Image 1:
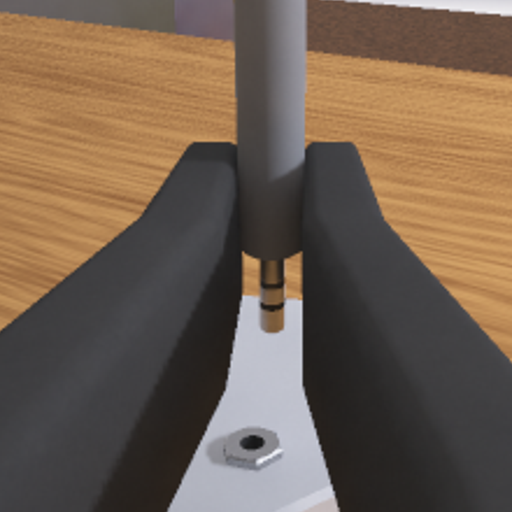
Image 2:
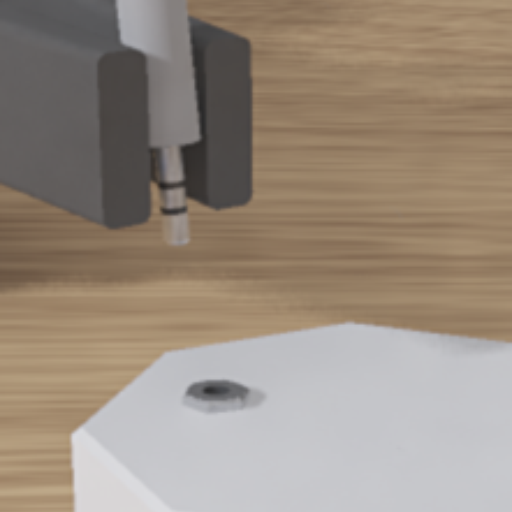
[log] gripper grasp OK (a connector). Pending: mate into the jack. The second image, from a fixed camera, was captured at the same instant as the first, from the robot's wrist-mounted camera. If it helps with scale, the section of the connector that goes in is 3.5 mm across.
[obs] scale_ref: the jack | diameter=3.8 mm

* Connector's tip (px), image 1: x=272, y=328
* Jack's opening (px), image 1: x=252, y=442
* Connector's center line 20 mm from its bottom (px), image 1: x=271, y=204
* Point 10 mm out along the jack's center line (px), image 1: x=250, y=386
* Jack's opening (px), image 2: x=216, y=390
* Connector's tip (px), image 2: x=177, y=242
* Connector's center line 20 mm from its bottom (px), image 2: x=161, y=95
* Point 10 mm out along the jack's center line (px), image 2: x=214, y=323
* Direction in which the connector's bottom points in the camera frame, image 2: [0.02, 0.95, 0.32]
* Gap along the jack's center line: 21.4 mm
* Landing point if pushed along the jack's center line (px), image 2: x=181, y=389
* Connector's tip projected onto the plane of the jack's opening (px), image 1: x=274, y=456

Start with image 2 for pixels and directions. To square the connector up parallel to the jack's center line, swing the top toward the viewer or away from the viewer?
Toward

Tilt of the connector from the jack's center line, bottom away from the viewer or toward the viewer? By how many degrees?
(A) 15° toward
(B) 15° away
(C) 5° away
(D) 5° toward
D

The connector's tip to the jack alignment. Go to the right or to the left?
Right

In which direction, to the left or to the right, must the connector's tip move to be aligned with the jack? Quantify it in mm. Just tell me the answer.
Right, 4.7 mm

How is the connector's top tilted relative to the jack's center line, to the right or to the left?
Left

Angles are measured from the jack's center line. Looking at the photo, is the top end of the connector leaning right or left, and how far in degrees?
Left, 4°
